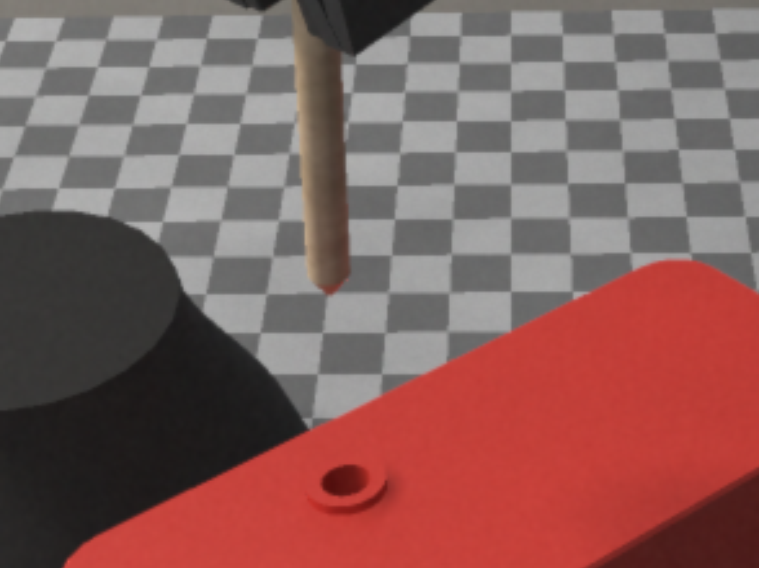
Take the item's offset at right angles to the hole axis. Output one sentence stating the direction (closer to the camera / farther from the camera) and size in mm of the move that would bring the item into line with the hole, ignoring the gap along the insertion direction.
Move it 2 mm farther from the camera.
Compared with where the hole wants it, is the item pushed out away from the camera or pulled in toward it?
Pulled in
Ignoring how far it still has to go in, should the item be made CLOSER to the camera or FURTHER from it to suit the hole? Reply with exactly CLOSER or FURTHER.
FURTHER
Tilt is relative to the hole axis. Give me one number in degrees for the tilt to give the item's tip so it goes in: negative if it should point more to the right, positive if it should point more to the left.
-5°
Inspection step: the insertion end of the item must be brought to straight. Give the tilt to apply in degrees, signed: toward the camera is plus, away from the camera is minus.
8°
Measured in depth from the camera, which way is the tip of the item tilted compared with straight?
Away from the camera
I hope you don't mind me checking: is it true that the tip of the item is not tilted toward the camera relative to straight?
Yes
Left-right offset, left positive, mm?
-1 mm
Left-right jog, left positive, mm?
1 mm
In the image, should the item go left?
Yes
